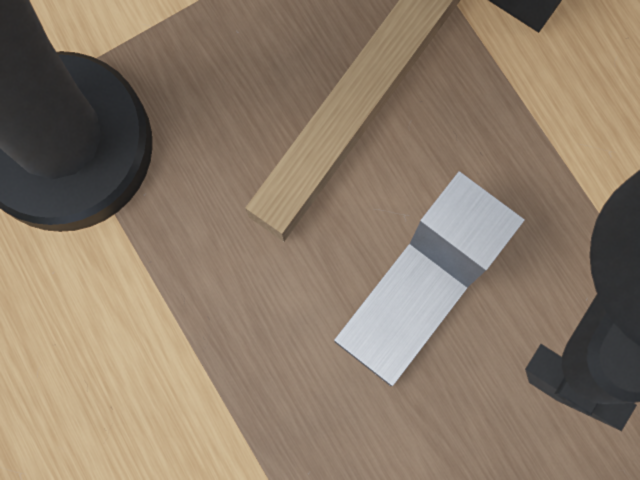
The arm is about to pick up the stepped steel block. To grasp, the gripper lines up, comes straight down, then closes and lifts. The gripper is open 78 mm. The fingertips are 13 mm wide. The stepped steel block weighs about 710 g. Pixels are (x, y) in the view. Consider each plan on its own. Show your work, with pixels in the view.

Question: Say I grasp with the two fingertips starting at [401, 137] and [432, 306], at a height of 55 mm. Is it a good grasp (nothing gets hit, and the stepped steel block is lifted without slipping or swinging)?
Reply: Way in: clear.
The fingers overlap it by 12 mm from their tips.
They meet a corner or a slope.
That's too steep for friction to hold.
Answer: No

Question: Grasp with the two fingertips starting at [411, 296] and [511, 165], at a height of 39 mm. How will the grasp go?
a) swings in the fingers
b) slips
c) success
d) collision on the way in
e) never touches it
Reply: Way in: clear.
The fingers overlap it by 28 mm from their tips.
Width at the pads: 27 mm
Once gripped, the pads press on it head-on.
Weight: about 710 g
Center of mass: [443, 258], 12 mm horizontally from the middle of where it's gripped
The pads can hold that.
Answer: c

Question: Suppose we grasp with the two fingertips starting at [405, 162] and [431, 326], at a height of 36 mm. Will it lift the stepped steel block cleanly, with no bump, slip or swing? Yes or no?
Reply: Way in: clear.
The fingers overlap it by 30 mm from their tips.
They meet a corner or a slope.
That's too steep for friction to hold.
Answer: No
